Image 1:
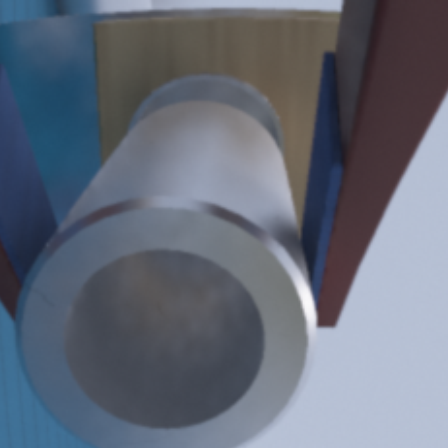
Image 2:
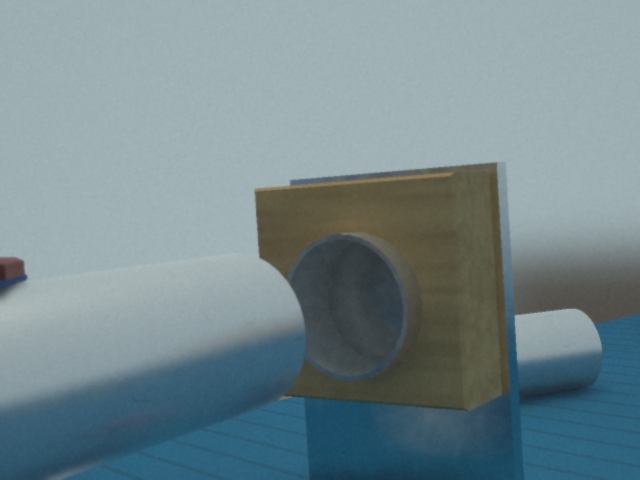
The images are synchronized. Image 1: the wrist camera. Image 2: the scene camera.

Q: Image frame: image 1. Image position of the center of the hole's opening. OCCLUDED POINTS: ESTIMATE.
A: [204, 148]
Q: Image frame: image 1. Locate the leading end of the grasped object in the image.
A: [198, 181]
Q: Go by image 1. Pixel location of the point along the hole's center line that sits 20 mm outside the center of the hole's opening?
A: [201, 163]
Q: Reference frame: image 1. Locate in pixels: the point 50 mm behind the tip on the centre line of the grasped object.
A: [182, 250]
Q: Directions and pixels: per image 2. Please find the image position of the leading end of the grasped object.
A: [242, 330]
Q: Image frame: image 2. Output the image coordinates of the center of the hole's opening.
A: [343, 307]
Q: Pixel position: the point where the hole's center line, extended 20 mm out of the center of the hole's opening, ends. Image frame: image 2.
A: [297, 318]
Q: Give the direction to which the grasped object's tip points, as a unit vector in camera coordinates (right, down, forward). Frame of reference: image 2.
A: [0.57, -0.07, 0.82]
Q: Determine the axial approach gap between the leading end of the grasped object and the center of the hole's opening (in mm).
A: 40.2 mm
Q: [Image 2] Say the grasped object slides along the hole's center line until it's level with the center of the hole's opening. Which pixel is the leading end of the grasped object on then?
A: [342, 307]
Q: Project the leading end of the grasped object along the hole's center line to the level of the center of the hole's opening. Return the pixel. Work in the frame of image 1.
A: [205, 147]
